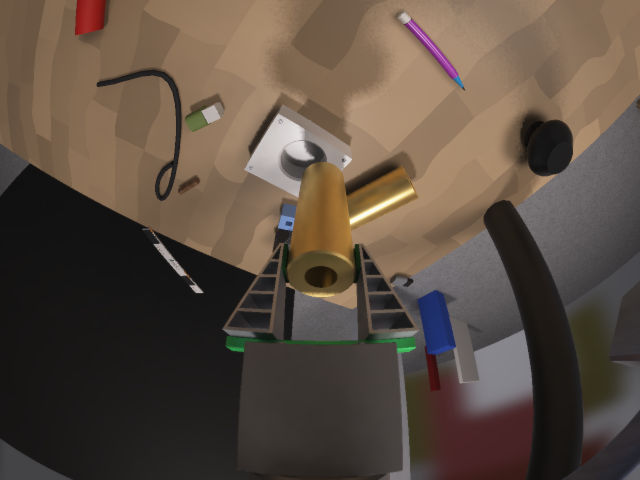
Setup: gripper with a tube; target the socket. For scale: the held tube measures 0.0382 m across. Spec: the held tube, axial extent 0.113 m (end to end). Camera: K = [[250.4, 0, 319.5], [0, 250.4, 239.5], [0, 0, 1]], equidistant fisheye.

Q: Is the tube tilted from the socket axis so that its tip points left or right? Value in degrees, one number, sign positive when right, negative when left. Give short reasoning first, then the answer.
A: Tip at (322, 181)
50 mm back along its center line: (322, 212)
If it were straight, that would be at (322, 220)
The difference has a component of 1.1 px left
At about 1.35 px/mm, that's 1.1 / 1.35 = 0.8 mm
Its tail end leans asin(0.8 / 50) = 1° that way, so its tip points right
Answer: 1
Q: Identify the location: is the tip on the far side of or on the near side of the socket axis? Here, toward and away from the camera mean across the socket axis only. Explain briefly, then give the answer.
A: Tip at (322, 181), socket at (302, 161)
Gap along the axis ≈ 16.2 mm
Pushed straight in, it lands at (322, 171)
Its miss has a component of 8.3 px to the far side
Scale that way ≈ 0.9 px/mm
Offset = 8.3 / 0.9 = 9.2 mm
Answer: far side
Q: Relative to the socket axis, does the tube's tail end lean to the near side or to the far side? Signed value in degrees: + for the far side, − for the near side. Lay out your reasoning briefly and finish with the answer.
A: Tip at (322, 181)
50 mm back along its center line: (322, 212)
If it were straight, that would be at (322, 220)
The difference has a component of 7.3 px to the near side
At about 0.98 px/mm, that's 7.3 / 0.98 = 7.4 mm
Its tail end leans asin(7.4 / 50) = 9° that way, so its tip points to the far side
Answer: -9
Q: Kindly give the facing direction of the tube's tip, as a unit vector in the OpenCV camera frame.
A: [0.02, -0.65, 0.76]
